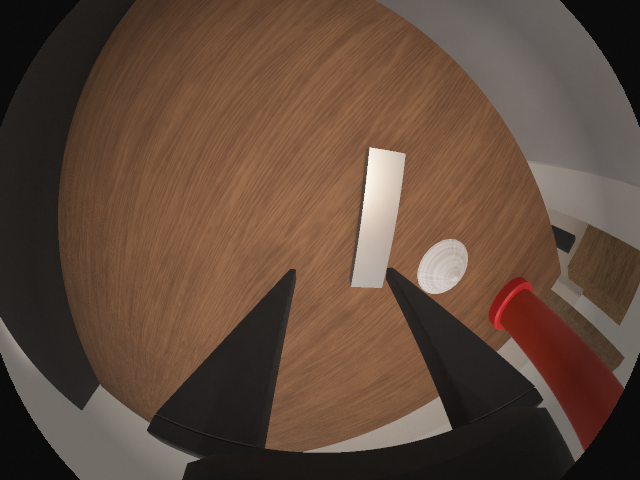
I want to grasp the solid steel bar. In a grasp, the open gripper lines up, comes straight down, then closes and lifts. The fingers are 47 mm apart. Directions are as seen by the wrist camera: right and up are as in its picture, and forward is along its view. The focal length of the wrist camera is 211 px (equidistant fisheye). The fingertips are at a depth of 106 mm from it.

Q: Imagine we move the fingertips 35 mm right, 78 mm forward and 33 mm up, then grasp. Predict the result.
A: It's held firmly, and lifts cleanly.

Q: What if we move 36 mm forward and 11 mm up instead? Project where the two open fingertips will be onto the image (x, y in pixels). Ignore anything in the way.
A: (301, 249) and (370, 248)

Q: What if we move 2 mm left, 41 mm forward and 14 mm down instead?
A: (299, 284) and (365, 283)

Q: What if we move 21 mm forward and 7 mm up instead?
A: (299, 257) and (376, 257)

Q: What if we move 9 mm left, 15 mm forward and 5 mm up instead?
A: (284, 261) and (364, 260)

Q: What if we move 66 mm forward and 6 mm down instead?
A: (305, 269) and (361, 268)

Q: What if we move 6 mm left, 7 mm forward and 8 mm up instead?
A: (285, 256) and (371, 256)

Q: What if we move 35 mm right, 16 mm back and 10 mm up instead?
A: (371, 257) and (458, 254)

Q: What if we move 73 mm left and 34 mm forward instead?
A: (205, 263) and (264, 265)
